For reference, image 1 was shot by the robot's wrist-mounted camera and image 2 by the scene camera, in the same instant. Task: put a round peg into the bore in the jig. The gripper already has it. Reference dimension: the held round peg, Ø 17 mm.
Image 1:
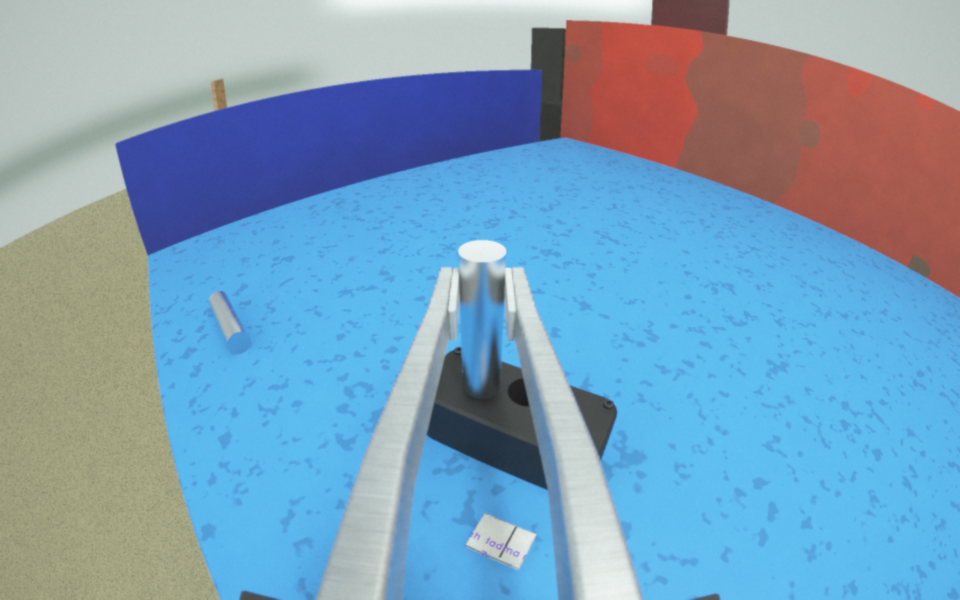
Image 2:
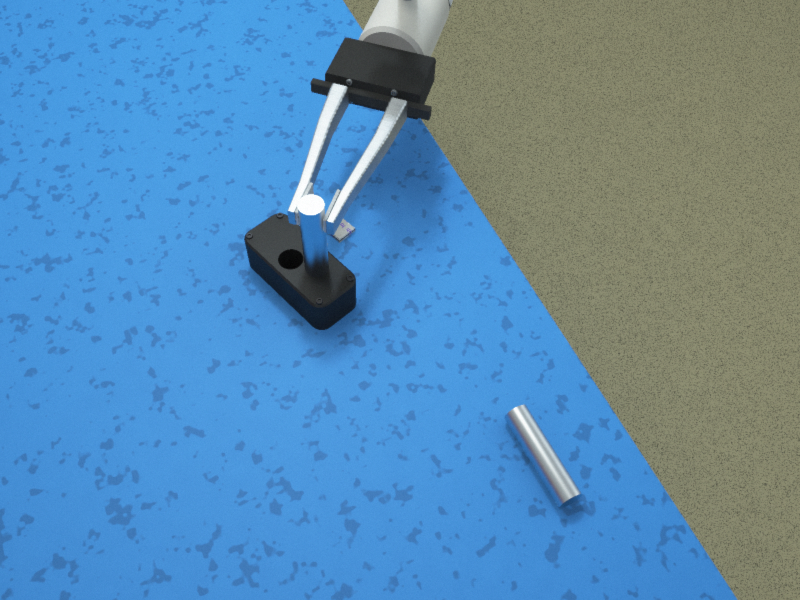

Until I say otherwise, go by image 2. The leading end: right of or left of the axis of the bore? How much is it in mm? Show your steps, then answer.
Leading end at (316, 267), bore at (290, 259)
Gap along the axis ≈ 2.2 mm
Pushed straight in, it lands at (317, 269)
Its miss has a component of 24.9 px right
Scale that way ≈ 1.42 px/mm
Offset = 24.9 / 1.42 = 17.5 mm
=> 17.5 mm right
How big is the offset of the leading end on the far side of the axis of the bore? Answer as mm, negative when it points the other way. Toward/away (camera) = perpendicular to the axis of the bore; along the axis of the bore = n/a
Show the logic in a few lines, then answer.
Image 2: leading end at (316, 267), bore at (290, 259)
Image 1: leading end at (481, 385), bore at (527, 391)
Let g be the gap along the axis, d the offset away from image 2's camera, and s the offset to the right in image 2
s ≈ 17.6 mm
In image 2 it looks -8.0 mm out along the axis: 0.6 g + 0.8 d - 0.02 s = -8.0
In image 1 it looks 0.7 mm out along the axis: 0.69 g - 0.59 d - 0.42 s = 0.7
Solving: g = 2.2 mm, d = -11.2 mm
=> -11.2
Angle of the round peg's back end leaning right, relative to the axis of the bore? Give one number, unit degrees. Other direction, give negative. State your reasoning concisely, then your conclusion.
Leading end at (316, 267)
50 mm back along its center line: (312, 222)
If it were straight, that would be at (312, 222)
The difference has a component of 0.0 px left
At about 1.54 px/mm, that's 0.0 / 1.54 = 0.0 mm
Its back end leans asin(0.0 / 50) = 0° that way
=> 0
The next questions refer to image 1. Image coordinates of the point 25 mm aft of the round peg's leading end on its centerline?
(481, 342)
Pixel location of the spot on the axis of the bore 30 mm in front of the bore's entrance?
(532, 340)
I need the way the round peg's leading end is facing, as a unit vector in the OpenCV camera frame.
[0.00, 0.83, 0.56]
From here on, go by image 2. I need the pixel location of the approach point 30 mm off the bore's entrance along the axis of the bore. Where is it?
(287, 232)
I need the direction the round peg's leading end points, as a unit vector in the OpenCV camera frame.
[-0.03, 0.55, 0.83]
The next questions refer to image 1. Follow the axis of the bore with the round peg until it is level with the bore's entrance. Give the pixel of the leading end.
(481, 388)
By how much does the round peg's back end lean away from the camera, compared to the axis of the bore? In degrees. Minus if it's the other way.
0
